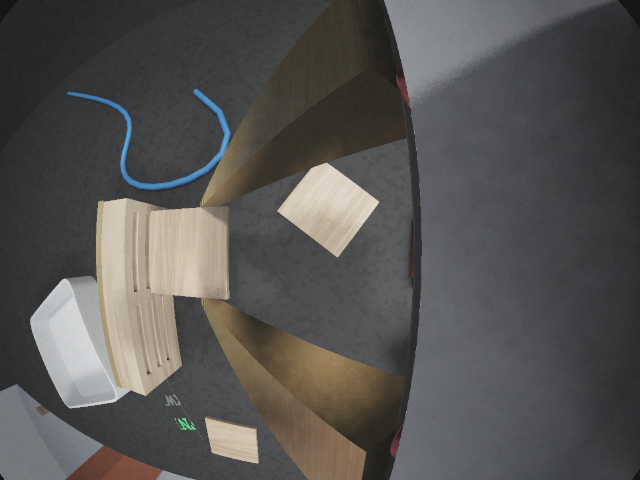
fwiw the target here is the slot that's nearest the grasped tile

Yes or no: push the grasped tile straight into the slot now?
Yes. It's lined up and straight, so guide it straight in.
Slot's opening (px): (135, 251)
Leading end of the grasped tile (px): (151, 252)
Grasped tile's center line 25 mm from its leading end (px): (185, 252)
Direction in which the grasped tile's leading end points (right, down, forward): [-1.00, 0.00, 0.02]
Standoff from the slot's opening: 13.8 mm
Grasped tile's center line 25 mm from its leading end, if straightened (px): (185, 252)
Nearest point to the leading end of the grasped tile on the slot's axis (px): (151, 251)
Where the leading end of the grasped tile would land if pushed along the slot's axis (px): (134, 251)
